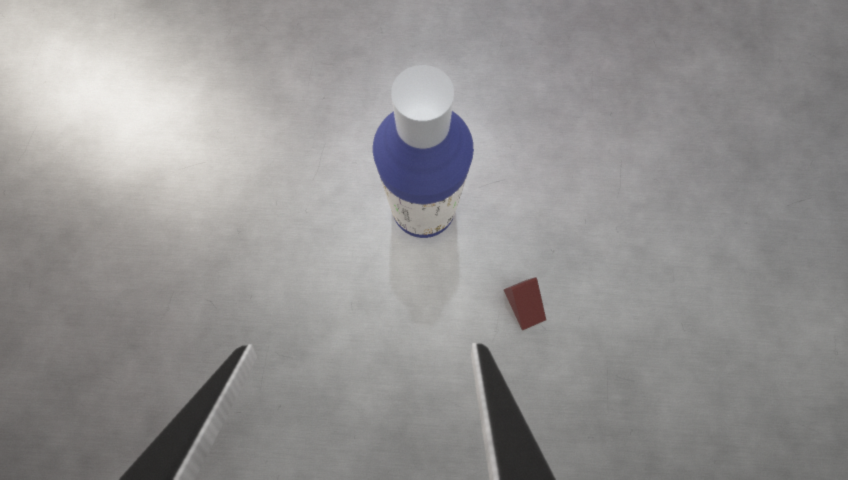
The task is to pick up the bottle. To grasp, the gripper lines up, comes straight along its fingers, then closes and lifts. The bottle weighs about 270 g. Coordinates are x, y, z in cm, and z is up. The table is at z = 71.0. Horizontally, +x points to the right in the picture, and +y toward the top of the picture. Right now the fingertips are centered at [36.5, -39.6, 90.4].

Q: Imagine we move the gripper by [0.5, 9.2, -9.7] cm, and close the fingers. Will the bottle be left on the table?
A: Yes

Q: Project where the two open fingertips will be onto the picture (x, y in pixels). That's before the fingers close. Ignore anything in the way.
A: [355, 181] and [453, 181]
